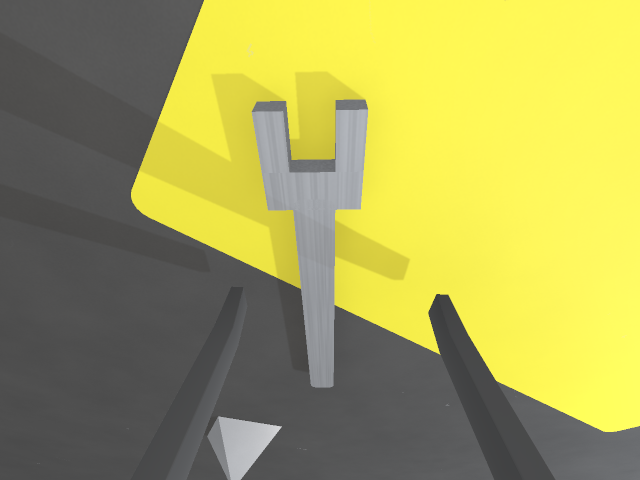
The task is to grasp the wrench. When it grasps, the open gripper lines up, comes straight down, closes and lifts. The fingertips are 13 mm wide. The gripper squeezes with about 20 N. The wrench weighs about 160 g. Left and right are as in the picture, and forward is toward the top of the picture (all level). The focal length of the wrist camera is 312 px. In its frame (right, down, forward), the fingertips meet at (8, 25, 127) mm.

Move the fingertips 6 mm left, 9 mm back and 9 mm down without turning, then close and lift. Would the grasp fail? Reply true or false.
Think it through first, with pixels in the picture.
Open fingertips: (240, 293) and (409, 299)
Their height above the table: 2 mm
Way in: clear.
The fingers overlap it by 6 mm from their tips.
Width at the pads: 14 mm
Once gripped, the pads press on it head-on.
Weight: about 160 g
Center of mass: (318, 286), 9 mm horizontally from the middle of where it's gripped
The pads can hold that.
Answer: false

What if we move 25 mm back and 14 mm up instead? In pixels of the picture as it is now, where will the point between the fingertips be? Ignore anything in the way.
(337, 363)
